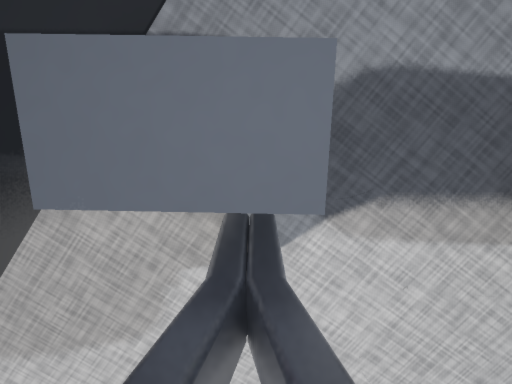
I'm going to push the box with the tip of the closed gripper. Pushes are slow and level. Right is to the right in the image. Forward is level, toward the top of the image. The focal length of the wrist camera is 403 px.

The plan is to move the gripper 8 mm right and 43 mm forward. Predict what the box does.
It slides, and turns counterclockwise by about 40° (seen from above).

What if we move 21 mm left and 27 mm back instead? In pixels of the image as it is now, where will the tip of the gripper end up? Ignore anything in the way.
[187, 316]
